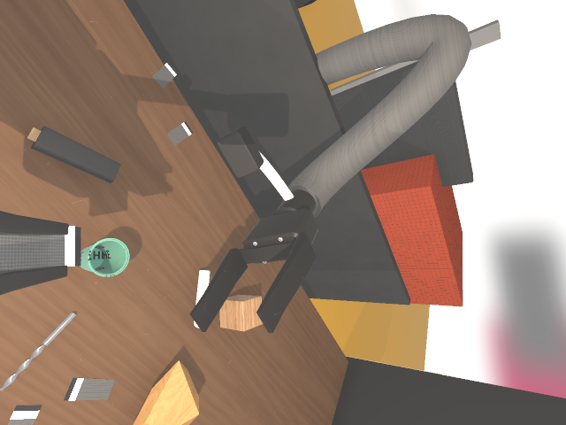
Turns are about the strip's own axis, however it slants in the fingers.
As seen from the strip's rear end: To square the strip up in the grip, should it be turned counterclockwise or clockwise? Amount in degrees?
Clockwise, 3°
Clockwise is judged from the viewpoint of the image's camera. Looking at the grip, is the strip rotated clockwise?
No
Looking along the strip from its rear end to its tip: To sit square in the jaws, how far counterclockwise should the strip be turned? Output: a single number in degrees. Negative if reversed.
-3
